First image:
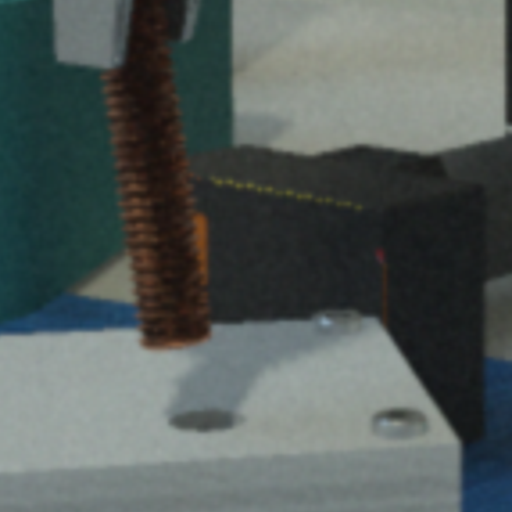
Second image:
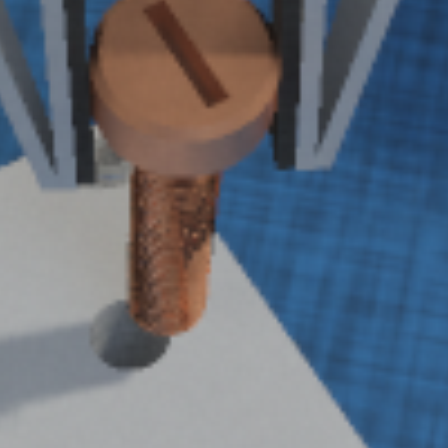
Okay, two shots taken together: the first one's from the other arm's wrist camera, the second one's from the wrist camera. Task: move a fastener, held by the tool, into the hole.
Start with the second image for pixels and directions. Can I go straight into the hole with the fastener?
Not yet. Swing the fastener's top 7° away from the viewer, pivoting on its bottom. Shift the fastener 3.7 mm to the left and 1.8 mm away from the viewer. Then push it straight in.
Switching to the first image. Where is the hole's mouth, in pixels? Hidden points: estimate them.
(207, 420)
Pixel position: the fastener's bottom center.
(176, 341)
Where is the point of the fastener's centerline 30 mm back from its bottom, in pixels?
(136, 62)
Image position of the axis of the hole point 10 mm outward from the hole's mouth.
(206, 330)
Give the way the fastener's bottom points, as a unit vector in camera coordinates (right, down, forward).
[0.10, 0.98, 0.18]
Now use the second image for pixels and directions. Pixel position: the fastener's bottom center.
(166, 301)
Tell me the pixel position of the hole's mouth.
(129, 334)
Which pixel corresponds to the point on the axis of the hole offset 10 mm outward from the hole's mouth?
(128, 282)
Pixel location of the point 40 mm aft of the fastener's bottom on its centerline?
(181, 97)
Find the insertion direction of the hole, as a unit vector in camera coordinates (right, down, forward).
[0.05, 0.59, 0.80]
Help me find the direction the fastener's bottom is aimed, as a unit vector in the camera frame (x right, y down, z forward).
[0.02, 0.50, 0.87]
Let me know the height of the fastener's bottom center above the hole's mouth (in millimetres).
9.5 mm
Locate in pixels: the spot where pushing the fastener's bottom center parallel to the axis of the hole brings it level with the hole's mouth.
(165, 349)
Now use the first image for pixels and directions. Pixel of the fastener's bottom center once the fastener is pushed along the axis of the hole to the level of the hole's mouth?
(178, 428)
